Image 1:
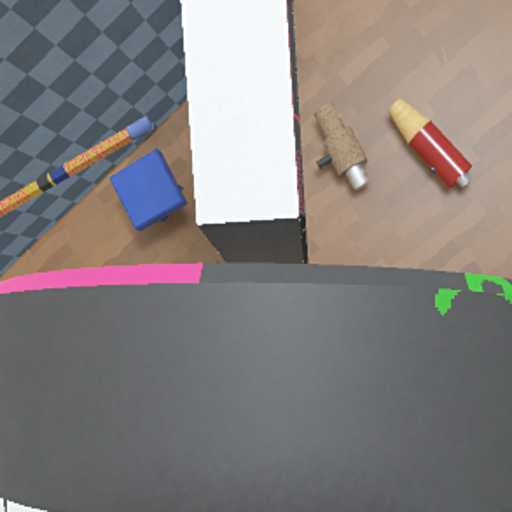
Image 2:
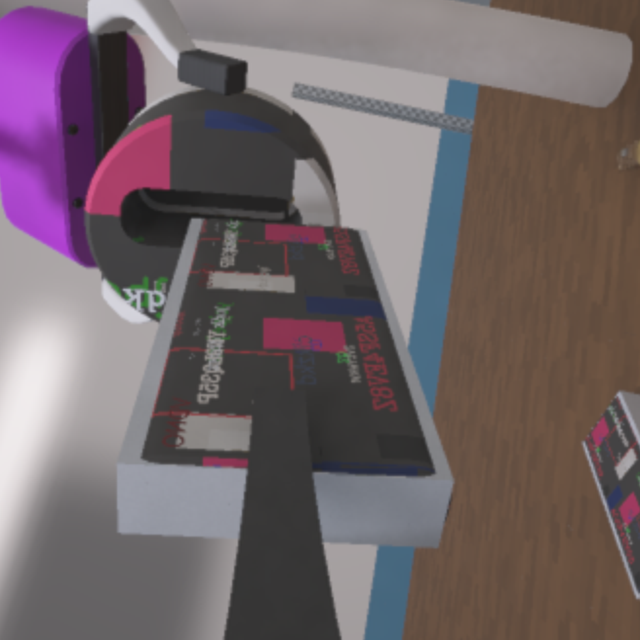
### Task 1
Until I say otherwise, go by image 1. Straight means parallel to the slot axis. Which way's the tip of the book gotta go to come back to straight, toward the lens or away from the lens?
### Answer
Away

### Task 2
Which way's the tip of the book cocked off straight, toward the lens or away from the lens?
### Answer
Toward

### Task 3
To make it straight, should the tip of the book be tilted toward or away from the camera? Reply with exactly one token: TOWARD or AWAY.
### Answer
AWAY

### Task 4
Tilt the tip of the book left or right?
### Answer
Left

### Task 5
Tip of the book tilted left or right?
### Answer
Right

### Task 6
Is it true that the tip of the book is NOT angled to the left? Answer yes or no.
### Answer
yes

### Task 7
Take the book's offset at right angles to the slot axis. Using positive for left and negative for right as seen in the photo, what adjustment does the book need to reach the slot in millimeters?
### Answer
+3.3 mm

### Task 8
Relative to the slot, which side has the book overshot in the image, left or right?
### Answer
Right

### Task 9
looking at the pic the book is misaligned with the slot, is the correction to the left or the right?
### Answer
to the left

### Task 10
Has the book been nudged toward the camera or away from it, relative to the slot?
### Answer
Away from it

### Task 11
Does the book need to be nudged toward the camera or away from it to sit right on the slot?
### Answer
Toward it
